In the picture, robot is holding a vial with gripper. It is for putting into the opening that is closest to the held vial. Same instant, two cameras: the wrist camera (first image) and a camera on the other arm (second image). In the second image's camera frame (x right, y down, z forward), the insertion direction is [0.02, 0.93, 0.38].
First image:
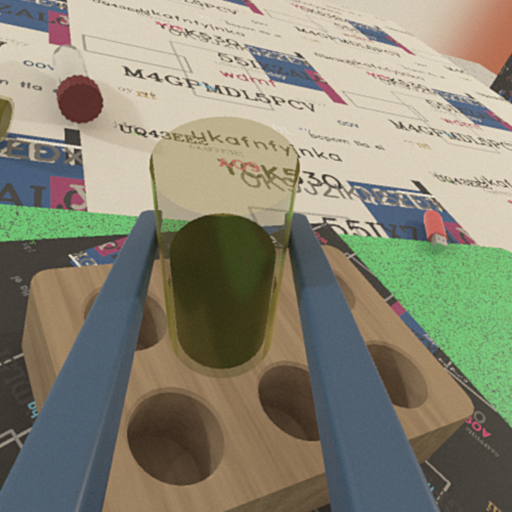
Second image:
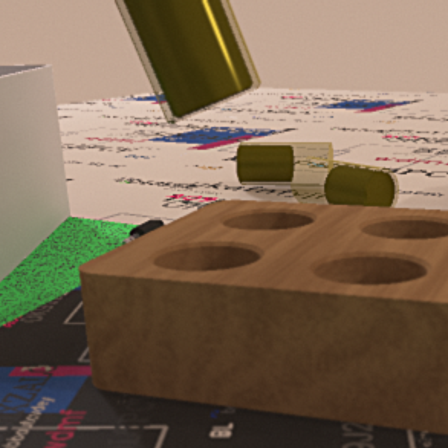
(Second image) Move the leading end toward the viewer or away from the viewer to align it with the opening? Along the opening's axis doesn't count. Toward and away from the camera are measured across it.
Toward
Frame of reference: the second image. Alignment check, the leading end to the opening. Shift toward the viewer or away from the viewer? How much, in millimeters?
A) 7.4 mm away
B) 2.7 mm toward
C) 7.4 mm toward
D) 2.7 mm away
B
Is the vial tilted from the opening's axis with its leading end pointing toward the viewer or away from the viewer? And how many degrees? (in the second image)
Toward, 6 degrees
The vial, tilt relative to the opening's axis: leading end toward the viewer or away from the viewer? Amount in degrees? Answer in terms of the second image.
Toward, 6 degrees
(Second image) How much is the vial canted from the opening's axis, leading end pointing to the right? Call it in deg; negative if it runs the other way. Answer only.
20
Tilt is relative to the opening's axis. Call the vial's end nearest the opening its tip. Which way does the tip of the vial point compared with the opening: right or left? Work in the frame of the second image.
Right
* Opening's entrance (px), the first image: (177, 433)
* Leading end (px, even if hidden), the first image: (220, 331)
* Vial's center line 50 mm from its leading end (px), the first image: (223, 193)
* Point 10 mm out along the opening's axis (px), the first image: (186, 413)
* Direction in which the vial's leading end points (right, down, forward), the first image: [0.00, 0.67, 0.74]
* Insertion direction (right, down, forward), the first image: [-0.30, 0.78, 0.56]
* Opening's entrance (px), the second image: (207, 255)
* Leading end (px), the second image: (215, 106)
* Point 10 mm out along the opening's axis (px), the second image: (204, 219)
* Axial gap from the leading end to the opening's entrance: 39.0 mm
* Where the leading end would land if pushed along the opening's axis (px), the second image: (224, 252)
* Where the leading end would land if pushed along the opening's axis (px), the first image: (181, 417)
